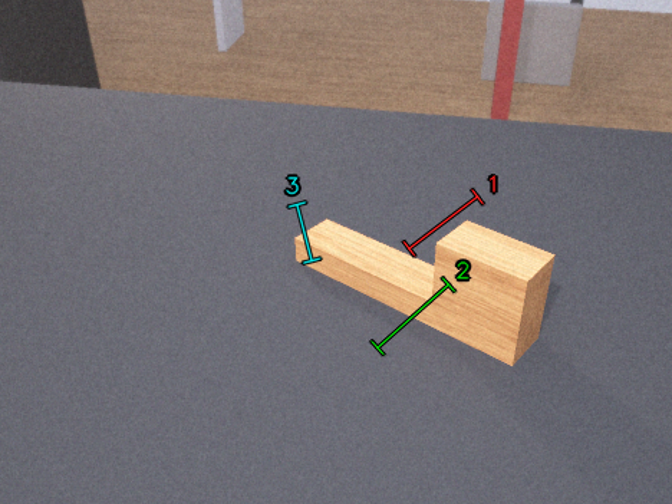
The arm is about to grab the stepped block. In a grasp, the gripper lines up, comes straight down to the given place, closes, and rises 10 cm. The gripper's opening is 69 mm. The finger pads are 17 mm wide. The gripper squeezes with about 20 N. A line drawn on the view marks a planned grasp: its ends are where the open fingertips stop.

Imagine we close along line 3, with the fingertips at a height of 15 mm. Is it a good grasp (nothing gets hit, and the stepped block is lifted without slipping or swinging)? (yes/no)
no
